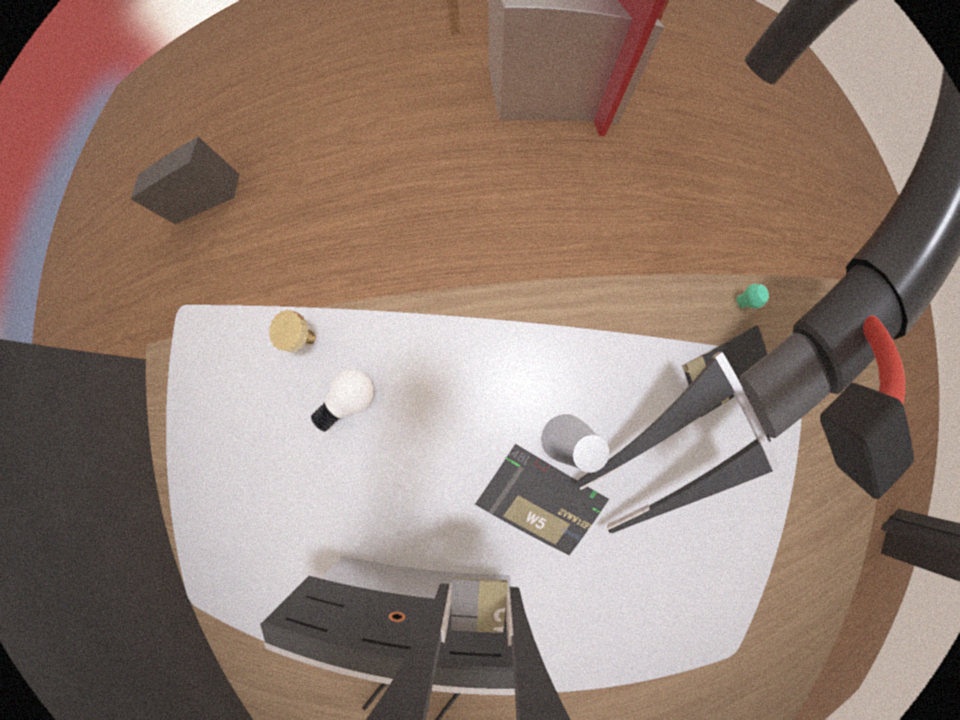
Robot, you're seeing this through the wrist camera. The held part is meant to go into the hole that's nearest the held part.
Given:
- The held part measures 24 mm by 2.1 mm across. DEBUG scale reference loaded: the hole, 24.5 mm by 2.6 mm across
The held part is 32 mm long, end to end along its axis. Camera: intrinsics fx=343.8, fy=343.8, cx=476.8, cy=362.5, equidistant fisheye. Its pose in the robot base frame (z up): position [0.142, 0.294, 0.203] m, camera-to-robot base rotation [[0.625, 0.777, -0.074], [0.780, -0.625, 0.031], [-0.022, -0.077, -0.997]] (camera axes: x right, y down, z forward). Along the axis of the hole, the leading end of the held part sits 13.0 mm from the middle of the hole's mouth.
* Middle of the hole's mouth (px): [475, 654]
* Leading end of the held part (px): [477, 630]
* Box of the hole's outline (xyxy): [449, 650, 501, 656]
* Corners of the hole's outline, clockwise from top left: [449, 650], [501, 653], [501, 656], [449, 654]
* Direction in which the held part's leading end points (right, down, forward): [-0.04, 1.00, -0.02]
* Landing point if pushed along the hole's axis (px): [475, 648]
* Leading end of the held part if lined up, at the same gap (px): [476, 636]
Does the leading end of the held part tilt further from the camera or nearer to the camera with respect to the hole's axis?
Further
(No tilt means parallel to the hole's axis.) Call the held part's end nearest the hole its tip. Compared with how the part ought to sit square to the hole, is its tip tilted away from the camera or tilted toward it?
Away from the camera
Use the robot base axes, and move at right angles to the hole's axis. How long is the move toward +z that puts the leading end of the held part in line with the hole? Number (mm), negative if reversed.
4
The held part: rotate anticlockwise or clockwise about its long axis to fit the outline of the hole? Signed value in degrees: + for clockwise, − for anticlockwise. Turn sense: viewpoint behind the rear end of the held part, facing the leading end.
-1
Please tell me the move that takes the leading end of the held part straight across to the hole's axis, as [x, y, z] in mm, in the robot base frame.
[0.0, 0.0, 4.3]
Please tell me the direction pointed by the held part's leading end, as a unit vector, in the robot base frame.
[0.75, -0.65, -0.06]
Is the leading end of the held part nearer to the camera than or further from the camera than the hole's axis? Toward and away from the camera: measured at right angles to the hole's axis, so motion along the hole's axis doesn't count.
Further
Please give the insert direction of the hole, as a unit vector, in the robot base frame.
[0.75, -0.67, 0.00]
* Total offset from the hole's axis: 4 mm
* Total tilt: 4°
